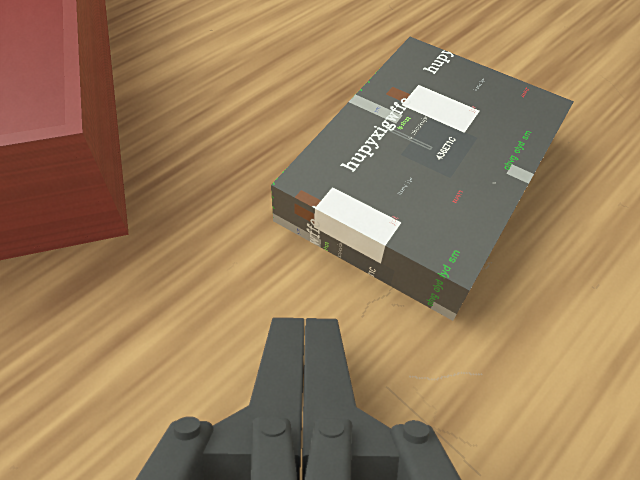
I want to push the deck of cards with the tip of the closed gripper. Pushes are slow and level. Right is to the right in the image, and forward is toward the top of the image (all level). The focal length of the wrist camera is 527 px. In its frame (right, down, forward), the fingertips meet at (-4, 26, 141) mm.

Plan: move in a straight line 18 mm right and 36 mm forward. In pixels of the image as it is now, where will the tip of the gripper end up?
(364, 230)

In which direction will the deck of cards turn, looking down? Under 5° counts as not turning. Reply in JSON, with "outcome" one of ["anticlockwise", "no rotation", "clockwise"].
{"outcome": "no rotation"}

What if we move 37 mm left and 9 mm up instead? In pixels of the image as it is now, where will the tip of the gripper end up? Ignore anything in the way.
(157, 320)

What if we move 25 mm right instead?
(397, 339)

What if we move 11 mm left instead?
(261, 337)

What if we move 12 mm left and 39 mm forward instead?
(266, 220)
